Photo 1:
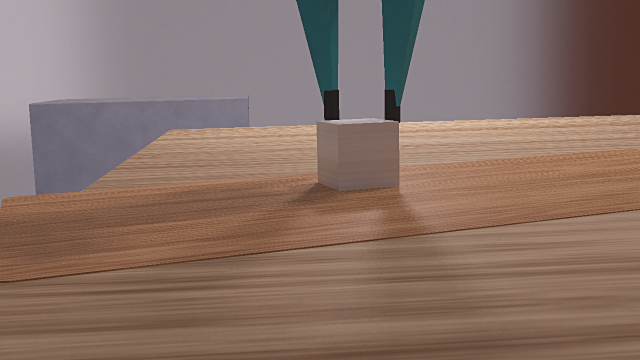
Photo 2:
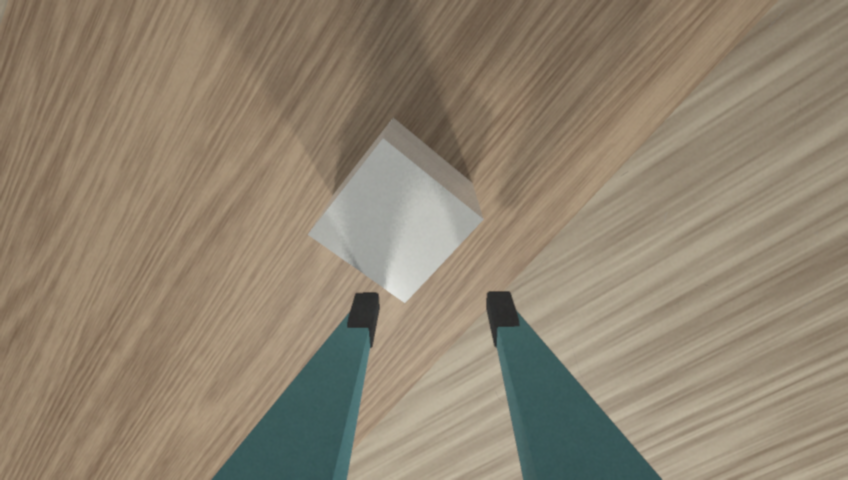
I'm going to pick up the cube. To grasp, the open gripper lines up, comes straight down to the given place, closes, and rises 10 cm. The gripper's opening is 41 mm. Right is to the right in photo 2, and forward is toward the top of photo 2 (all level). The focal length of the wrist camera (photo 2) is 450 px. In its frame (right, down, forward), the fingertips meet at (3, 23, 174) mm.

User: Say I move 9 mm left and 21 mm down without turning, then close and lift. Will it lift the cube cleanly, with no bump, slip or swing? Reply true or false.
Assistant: false
